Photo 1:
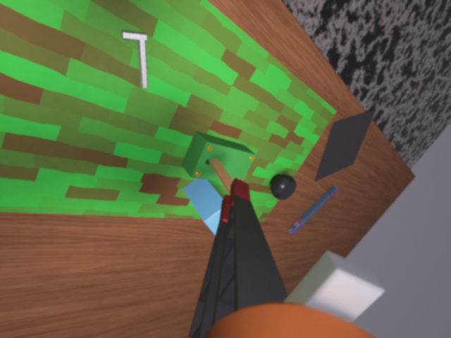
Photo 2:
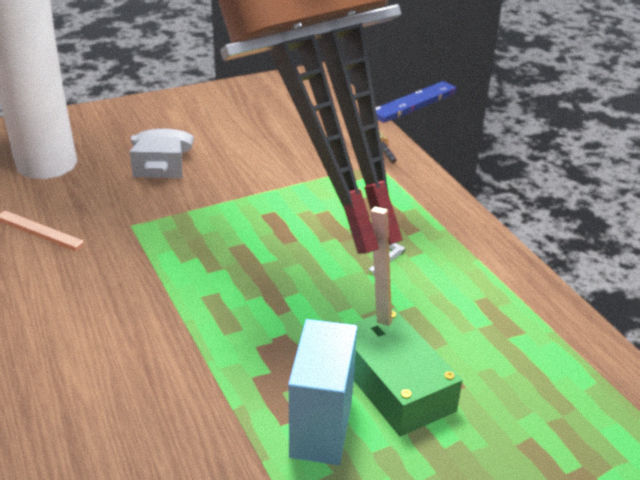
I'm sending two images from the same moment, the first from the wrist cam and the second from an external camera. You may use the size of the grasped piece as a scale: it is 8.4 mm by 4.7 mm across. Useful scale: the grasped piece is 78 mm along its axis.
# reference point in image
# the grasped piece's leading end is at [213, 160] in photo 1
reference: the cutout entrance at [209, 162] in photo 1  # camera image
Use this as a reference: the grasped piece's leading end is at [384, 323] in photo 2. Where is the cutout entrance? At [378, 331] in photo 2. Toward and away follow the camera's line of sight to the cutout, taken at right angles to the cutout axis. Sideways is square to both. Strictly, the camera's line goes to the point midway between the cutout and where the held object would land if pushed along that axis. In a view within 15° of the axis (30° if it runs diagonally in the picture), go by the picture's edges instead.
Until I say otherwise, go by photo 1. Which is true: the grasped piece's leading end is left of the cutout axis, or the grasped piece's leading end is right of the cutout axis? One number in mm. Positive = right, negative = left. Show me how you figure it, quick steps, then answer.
Tip at [213, 160], cutout at [209, 162]
Gap along the axis ≈ 4.6 mm
Pushed straight in, it lands at [211, 158]
Its miss has a component of 3.8 px right
Scale that way ≈ 0.98 px/mm
Offset = 3.8 / 0.98 = 3.9 mm
=> +3.9
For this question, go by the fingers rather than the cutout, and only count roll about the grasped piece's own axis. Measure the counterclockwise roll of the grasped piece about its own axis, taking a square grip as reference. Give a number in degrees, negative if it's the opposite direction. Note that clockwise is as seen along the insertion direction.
+29
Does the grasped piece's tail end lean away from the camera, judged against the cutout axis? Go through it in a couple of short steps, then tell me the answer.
If it were straight, the grasped piece would be seen about 42° from end-on
It's seen about 36° from end-on
Its tail end leans 42 - 36 = 6° toward the camera, so its tip points away from the camera
=> No
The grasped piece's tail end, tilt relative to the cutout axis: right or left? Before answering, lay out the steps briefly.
Tip at [213, 160]
30 mm back along its center line: [224, 177]
If it were straight, that would be at [228, 177]
The difference has a component of 3.2 px left
At about 1.11 px/mm, that's 3.2 / 1.11 = 2.9 mm
Its tail end leans asin(2.9 / 30) = 6° that way, so its tip points right
=> Left
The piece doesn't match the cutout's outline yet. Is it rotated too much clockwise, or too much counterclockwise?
It's rotated too much counterclockwise.
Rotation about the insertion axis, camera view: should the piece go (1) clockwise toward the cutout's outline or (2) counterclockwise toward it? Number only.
1
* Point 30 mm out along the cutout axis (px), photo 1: [224, 178]
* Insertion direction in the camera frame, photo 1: [-0.50, -0.51, 0.70]
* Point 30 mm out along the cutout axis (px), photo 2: [381, 293]
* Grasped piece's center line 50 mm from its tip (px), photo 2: [381, 252]
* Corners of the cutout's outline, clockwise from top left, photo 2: [370, 327], [377, 324], [386, 334], [378, 337]
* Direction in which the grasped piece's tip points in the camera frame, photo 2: [0.08, 0.86, 0.50]
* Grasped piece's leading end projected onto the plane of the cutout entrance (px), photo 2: [384, 328]
